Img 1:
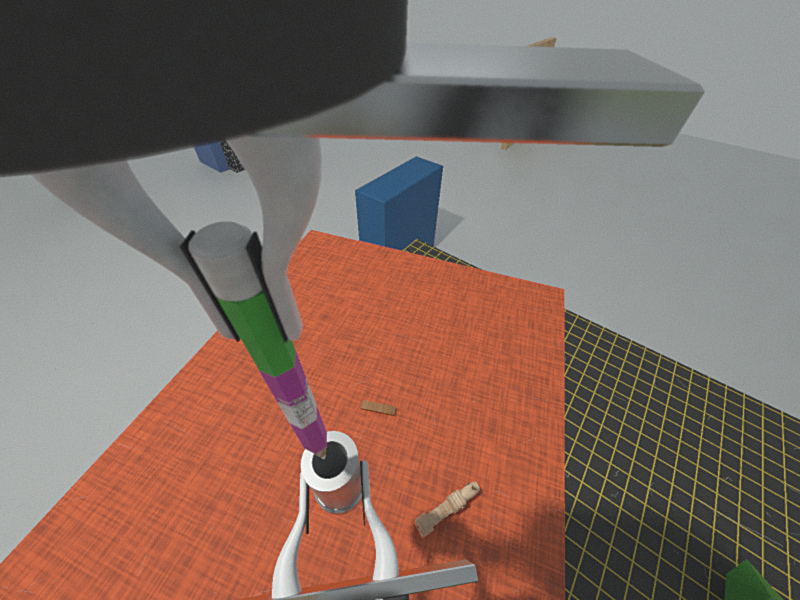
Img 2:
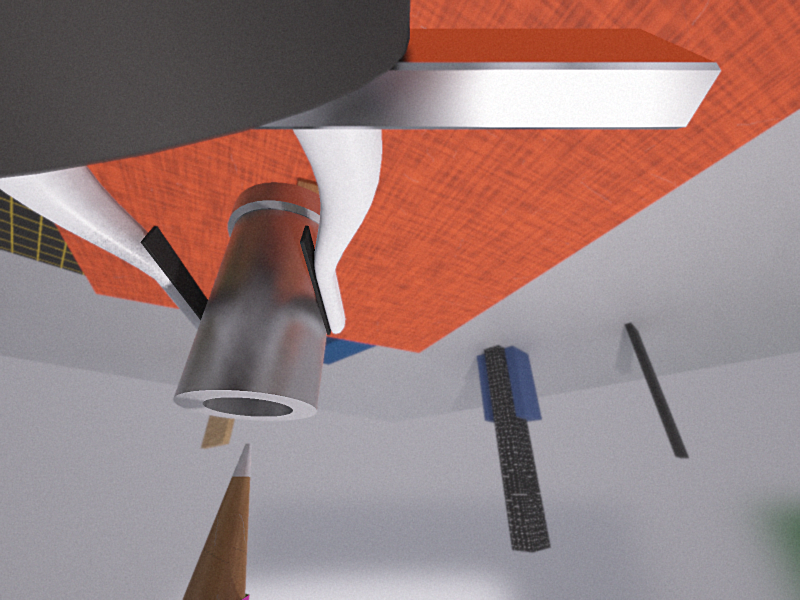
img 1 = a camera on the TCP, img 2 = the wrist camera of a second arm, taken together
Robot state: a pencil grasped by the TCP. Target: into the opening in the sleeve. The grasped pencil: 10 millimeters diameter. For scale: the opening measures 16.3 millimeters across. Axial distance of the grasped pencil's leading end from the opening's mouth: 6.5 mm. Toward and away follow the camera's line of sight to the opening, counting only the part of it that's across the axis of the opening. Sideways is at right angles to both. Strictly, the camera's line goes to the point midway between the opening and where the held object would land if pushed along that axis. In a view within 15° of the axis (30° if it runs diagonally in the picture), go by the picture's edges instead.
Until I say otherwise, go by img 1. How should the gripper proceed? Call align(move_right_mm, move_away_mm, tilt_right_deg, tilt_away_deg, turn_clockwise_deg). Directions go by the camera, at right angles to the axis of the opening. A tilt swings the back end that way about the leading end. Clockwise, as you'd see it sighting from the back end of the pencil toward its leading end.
align(1.9, 0.2, 0, 0, 0)
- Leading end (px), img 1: [323, 457]
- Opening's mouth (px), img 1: [329, 459]
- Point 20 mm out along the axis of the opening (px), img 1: [323, 444]
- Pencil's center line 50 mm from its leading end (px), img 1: [301, 410]
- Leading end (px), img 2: [248, 443]
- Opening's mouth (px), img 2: [249, 408]
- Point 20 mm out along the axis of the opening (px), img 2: [220, 534]
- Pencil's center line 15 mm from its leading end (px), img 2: [225, 546]
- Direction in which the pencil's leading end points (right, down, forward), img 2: [0.00, -0.86, 0.51]
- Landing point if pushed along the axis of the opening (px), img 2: [256, 406]
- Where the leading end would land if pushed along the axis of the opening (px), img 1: [326, 462]
